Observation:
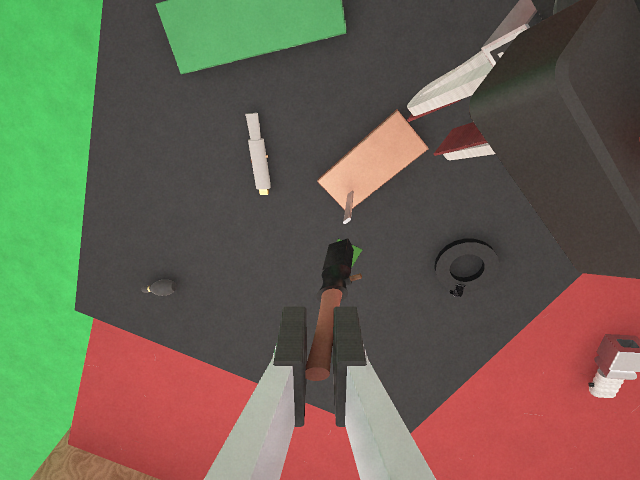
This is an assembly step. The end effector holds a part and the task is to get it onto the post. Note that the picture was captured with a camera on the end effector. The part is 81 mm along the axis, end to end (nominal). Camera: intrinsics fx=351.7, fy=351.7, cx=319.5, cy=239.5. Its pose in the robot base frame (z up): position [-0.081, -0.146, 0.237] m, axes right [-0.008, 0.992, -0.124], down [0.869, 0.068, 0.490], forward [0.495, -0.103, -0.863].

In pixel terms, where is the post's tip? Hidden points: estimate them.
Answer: (347, 220)

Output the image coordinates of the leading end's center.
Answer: (341, 247)

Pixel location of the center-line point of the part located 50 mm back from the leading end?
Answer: (328, 311)

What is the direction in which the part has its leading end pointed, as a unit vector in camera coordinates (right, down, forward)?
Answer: [0.15, -0.51, 0.85]

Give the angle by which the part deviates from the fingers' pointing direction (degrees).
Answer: 12.0°

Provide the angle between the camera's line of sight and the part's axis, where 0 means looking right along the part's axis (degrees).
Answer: 32.2°

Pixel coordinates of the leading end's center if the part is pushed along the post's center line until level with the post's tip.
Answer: (344, 223)

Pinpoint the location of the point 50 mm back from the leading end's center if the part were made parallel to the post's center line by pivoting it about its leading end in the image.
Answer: (332, 309)

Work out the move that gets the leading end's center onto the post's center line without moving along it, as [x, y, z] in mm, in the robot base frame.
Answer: [-1.9, 1.3, 0.0]

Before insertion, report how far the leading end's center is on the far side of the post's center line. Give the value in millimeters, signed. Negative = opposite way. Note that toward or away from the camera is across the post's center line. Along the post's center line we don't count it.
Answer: 2.0

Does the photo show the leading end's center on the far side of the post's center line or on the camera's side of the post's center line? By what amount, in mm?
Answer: Far side, 2.0 mm

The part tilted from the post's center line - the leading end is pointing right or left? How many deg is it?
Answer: Right, 1.7°

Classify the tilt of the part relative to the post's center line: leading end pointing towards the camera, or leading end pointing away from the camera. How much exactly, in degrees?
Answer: Towards, 1.3°

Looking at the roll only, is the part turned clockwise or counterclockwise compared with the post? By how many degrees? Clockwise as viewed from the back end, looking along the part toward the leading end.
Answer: Clockwise, 18.5°

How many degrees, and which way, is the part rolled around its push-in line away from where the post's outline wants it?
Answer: 18.5° clockwise.

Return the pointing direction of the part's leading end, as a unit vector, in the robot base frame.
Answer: [-0.02, 0.03, -1.00]

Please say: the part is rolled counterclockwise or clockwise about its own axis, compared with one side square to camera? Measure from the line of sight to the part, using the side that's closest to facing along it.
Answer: Counterclockwise

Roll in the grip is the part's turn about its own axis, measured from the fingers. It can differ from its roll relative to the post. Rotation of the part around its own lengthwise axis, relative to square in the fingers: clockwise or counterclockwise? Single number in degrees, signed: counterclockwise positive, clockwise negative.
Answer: 25.4

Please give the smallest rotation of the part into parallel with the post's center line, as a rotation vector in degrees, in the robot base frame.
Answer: [-2, -1, 0]
